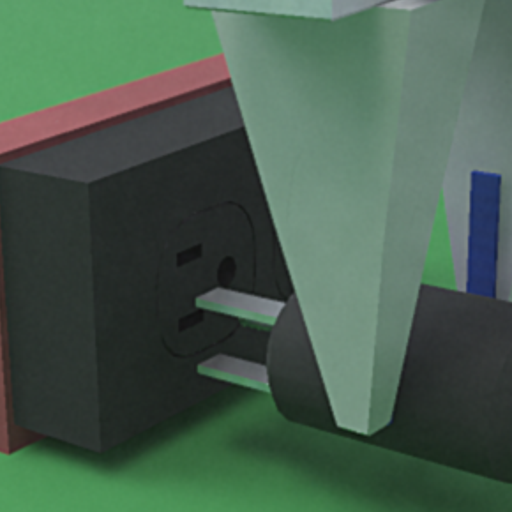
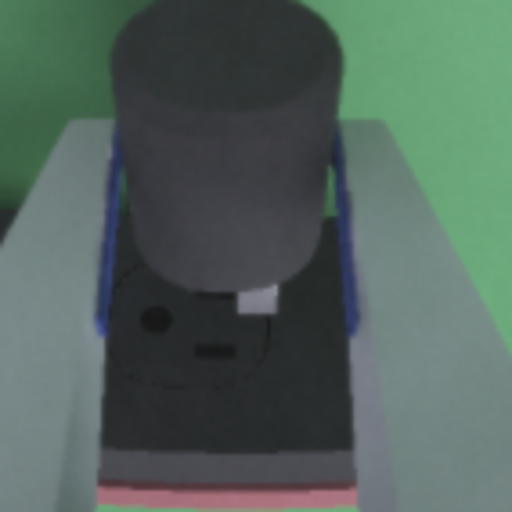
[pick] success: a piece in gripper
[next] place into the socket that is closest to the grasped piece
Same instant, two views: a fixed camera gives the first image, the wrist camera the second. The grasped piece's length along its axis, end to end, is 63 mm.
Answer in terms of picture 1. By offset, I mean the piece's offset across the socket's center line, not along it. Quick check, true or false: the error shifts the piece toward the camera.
True

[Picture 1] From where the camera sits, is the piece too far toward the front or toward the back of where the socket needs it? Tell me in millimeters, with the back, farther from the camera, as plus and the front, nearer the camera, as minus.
-4.8 mm

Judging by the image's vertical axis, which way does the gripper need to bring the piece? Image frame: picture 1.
Up

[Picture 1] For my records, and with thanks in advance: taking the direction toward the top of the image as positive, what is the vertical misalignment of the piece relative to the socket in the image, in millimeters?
-6.6 mm
